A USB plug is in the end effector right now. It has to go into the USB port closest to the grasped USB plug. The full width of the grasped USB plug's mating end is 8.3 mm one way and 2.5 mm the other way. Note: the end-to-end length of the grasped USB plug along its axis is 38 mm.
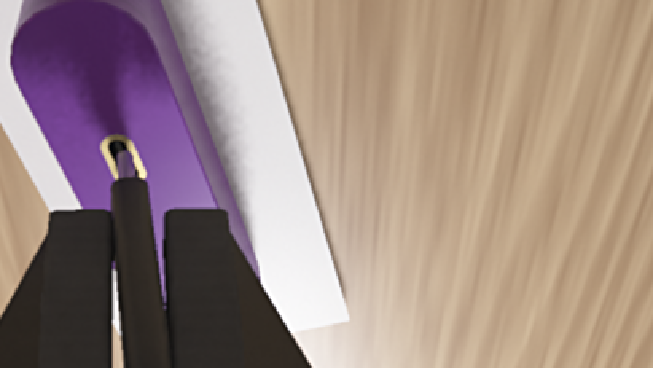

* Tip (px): (125, 168)
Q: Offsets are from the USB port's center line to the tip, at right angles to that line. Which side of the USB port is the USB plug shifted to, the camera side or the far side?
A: The far side, 1.0 mm.
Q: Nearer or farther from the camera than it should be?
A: farther
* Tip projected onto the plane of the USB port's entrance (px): (125, 165)
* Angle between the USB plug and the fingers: 5 degrees
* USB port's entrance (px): (123, 160)
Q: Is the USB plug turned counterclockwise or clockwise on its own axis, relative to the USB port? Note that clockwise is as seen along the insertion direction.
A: Clockwise
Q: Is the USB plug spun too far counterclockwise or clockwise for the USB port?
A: Clockwise
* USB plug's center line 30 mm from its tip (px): (145, 353)
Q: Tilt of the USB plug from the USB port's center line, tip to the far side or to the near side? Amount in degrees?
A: Near side, 6 degrees
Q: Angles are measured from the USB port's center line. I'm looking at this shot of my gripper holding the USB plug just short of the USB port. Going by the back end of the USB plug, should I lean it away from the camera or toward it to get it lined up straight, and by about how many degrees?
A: Toward the camera, 6°
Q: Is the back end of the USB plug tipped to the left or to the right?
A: right
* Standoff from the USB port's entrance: 0.6 mm
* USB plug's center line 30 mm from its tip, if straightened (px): (121, 339)
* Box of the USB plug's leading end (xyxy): [116, 149, 133, 185]
